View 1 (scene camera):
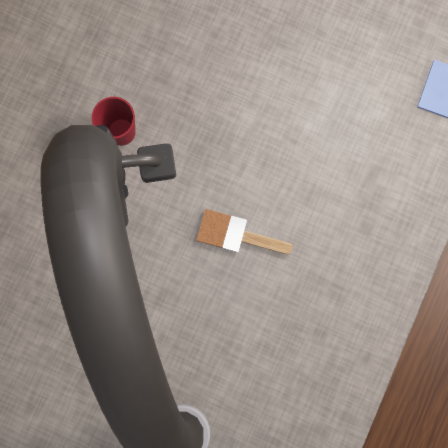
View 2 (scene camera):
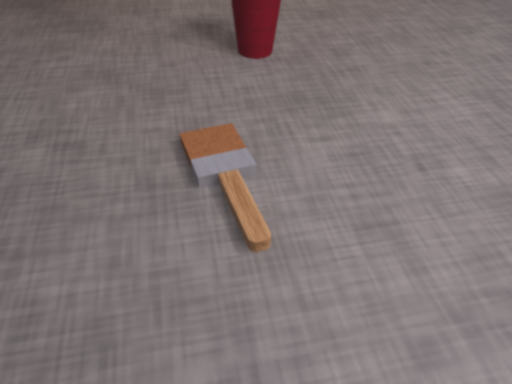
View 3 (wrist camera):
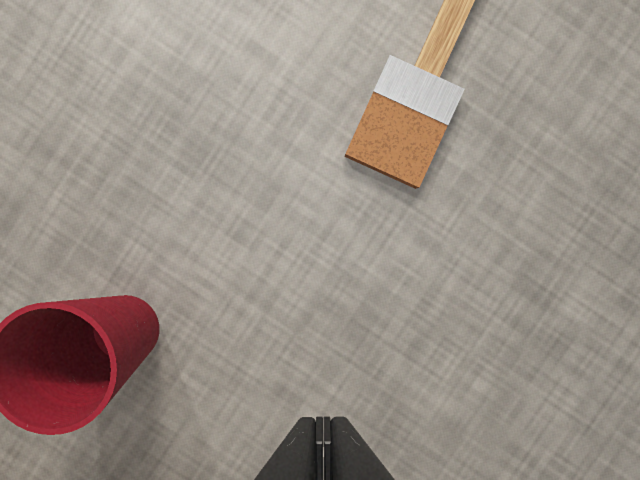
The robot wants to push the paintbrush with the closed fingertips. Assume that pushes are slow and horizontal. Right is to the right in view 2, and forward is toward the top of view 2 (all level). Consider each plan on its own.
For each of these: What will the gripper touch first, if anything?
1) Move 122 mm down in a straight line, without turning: Nothing
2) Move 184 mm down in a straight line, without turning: The table
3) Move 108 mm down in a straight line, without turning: Nothing
